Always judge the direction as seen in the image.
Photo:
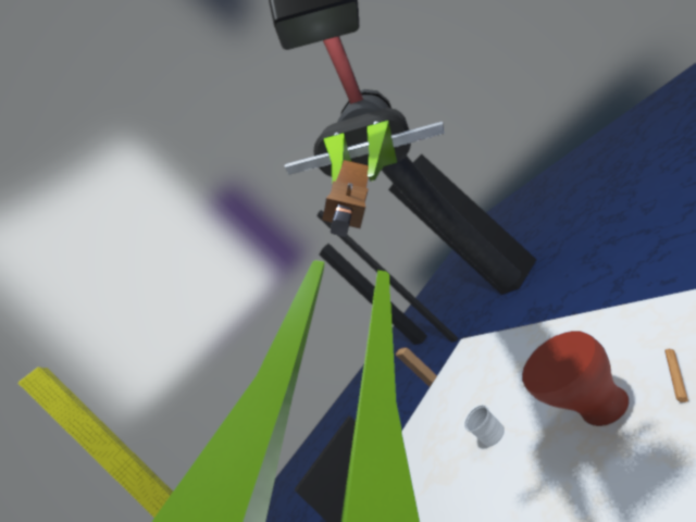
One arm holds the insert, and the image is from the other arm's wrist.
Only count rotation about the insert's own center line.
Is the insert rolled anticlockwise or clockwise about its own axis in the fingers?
Clockwise
